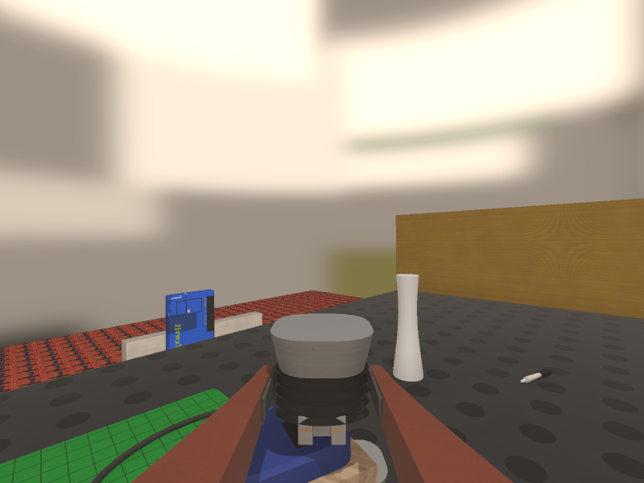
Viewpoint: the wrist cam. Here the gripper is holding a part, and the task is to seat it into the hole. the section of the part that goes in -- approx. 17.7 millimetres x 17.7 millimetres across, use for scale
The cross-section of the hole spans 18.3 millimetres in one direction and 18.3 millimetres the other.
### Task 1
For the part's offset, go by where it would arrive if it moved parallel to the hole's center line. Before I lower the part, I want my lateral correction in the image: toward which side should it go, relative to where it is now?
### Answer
The left.

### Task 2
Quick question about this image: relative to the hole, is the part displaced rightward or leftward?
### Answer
It's displaced rightward.

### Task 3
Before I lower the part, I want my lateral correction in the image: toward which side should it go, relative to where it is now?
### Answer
The left.

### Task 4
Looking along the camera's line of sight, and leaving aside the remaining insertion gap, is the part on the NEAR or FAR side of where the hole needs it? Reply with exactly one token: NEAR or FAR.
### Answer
NEAR

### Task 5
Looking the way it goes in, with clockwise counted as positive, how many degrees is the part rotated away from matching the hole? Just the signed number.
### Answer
+28

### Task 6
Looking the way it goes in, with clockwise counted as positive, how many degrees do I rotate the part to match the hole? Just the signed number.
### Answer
-28

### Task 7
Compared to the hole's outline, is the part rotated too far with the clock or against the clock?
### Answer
with
